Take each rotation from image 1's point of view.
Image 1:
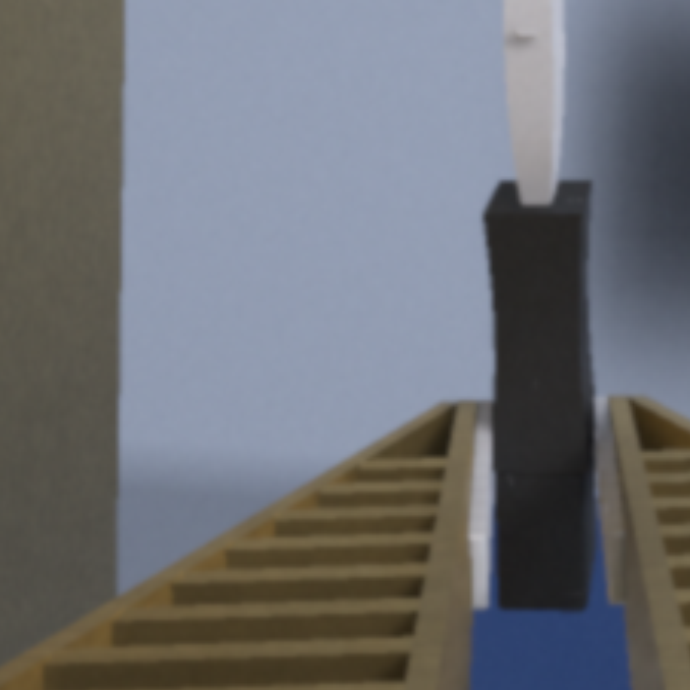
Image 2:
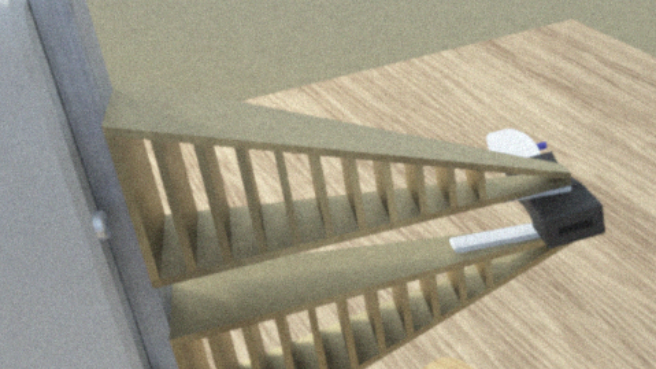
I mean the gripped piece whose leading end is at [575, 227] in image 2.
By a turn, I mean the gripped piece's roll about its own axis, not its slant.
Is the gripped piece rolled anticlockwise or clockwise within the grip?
clockwise
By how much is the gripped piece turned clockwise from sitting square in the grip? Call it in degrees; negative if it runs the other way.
5.8
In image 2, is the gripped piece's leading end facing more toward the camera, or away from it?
toward
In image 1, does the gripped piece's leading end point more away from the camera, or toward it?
away
